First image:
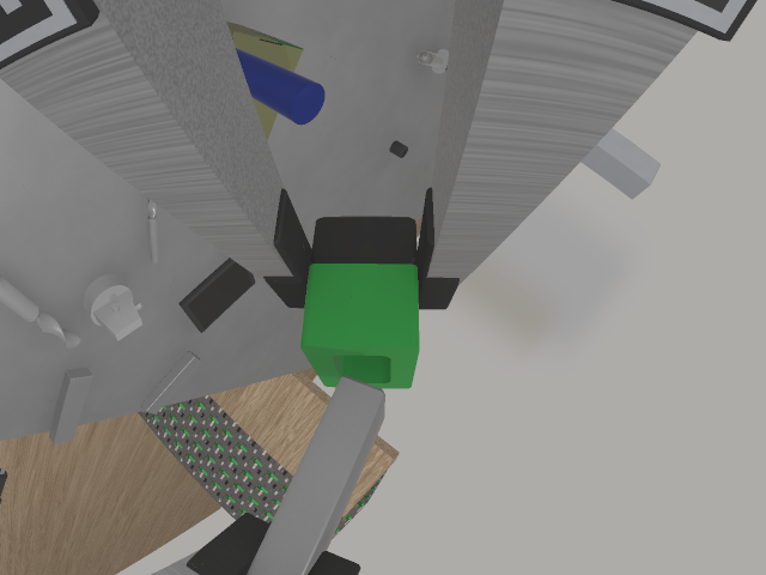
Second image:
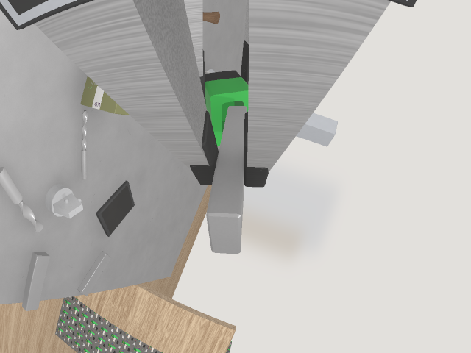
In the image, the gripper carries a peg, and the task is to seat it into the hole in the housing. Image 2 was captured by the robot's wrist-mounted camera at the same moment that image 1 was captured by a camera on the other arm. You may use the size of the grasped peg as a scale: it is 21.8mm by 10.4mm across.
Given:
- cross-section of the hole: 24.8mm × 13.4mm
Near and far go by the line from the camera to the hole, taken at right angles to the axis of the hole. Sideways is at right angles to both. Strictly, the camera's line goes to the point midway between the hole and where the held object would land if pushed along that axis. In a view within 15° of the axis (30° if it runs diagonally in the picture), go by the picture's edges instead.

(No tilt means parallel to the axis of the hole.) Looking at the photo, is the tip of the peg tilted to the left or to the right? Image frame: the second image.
To the right.

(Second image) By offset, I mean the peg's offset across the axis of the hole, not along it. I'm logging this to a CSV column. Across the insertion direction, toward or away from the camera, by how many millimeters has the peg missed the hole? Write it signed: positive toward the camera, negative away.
1.8

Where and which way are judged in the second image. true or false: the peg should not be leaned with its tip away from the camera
true

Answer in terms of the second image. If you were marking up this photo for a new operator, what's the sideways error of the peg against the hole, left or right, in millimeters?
Right, 1.7 mm

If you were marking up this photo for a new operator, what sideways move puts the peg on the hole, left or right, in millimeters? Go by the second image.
Left, 1.7 mm

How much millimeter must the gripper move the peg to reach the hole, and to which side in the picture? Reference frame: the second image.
1.7 mm to the left
